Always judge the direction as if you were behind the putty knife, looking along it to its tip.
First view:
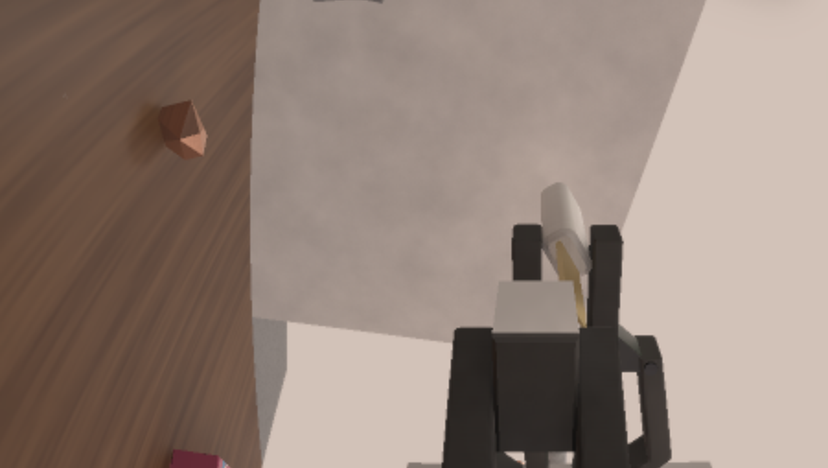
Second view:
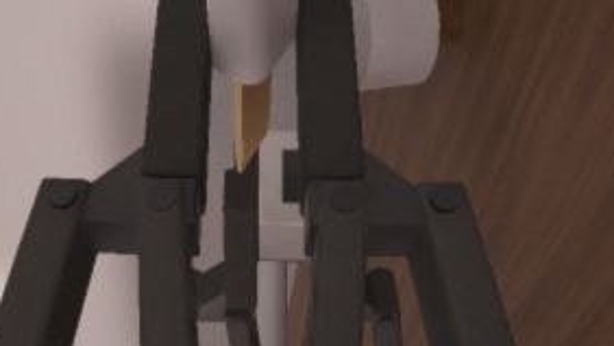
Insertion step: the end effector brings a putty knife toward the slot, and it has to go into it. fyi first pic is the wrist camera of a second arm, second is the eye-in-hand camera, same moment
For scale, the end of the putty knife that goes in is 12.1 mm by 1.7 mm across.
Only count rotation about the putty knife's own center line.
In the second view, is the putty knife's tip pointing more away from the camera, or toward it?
Away
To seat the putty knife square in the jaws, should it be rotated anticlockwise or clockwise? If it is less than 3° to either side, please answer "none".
Anticlockwise
